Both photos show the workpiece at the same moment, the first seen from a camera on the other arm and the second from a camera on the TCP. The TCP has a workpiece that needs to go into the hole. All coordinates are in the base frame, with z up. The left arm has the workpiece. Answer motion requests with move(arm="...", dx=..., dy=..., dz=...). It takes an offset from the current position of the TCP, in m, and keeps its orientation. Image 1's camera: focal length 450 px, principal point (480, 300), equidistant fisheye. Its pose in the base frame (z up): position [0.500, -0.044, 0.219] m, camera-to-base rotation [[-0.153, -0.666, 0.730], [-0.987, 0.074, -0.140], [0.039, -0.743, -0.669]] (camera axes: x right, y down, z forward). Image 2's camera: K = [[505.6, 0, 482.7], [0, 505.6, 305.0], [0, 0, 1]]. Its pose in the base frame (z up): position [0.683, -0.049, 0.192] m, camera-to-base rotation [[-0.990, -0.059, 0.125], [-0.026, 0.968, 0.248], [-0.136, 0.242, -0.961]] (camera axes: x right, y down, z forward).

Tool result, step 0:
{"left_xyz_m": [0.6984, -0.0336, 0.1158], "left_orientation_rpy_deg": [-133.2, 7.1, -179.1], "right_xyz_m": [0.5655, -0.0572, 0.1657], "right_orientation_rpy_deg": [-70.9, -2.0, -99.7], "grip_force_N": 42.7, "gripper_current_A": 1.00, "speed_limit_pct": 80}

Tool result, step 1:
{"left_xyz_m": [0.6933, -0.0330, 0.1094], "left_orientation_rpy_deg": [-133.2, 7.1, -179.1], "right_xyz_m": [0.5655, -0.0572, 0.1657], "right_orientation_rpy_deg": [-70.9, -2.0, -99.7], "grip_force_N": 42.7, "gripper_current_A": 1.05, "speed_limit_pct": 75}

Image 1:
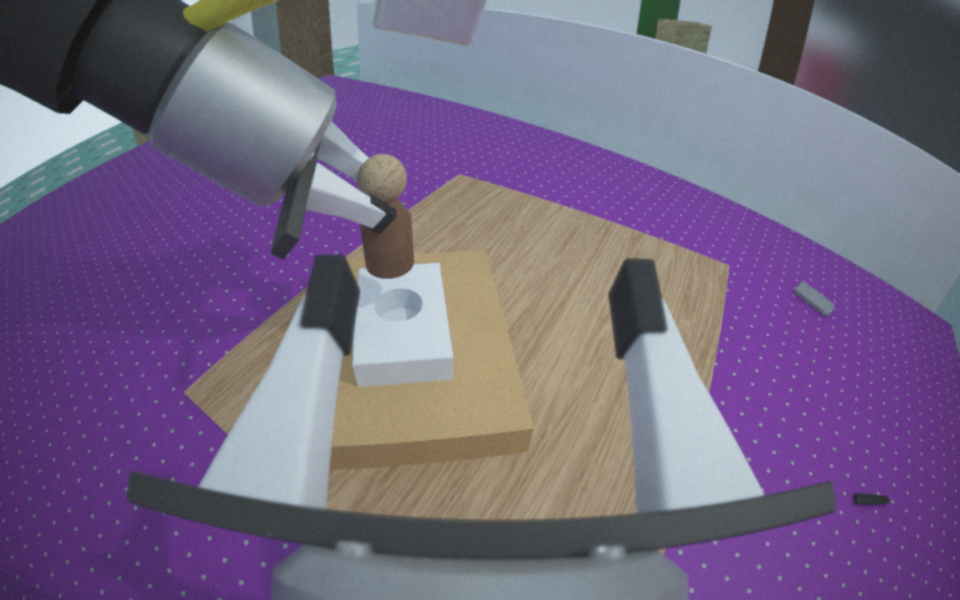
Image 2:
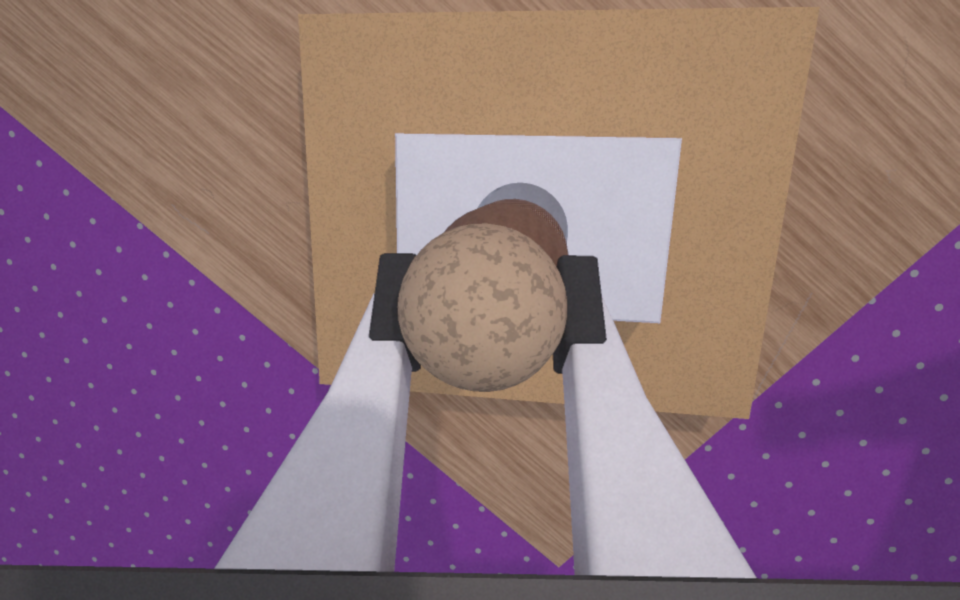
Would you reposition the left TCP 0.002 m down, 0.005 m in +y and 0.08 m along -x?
move(arm="left", dx=-0.0800, dy=0.0050, dz=-0.0020)

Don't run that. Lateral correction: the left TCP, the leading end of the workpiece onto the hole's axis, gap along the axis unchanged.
move(arm="left", dx=0.0004, dy=-0.0022, dz=0.0000)
